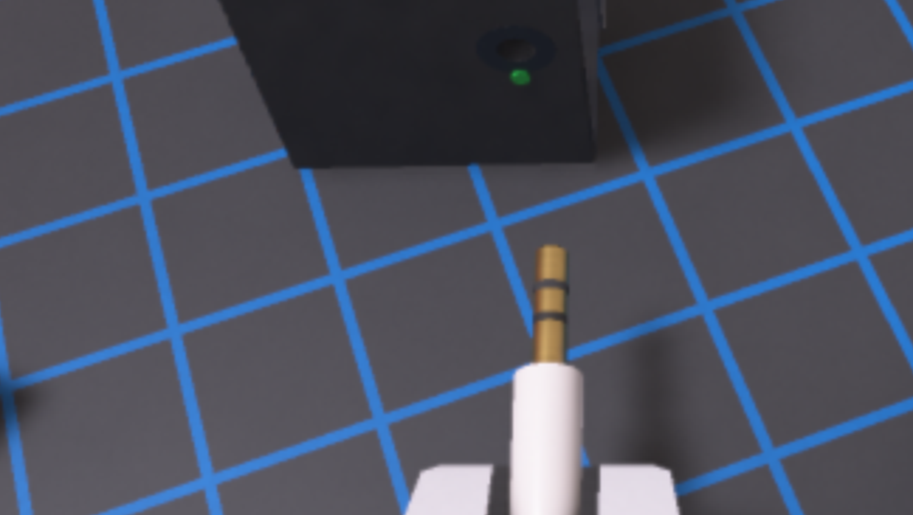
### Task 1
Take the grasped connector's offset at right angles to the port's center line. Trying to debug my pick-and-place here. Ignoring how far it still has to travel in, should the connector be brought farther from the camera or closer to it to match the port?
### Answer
Closer

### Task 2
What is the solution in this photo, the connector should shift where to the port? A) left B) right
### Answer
A

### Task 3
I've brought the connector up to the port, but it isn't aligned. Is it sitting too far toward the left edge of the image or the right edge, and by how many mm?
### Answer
The right edge, 4.6 mm
